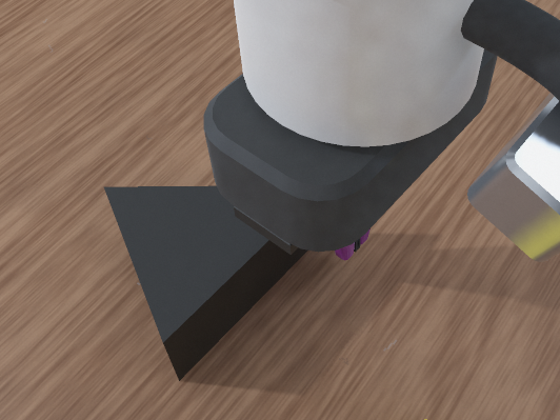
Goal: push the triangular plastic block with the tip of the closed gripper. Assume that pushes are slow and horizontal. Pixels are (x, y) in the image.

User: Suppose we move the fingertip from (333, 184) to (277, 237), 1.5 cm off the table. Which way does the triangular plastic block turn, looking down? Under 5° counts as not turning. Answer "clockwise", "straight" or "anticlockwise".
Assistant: clockwise
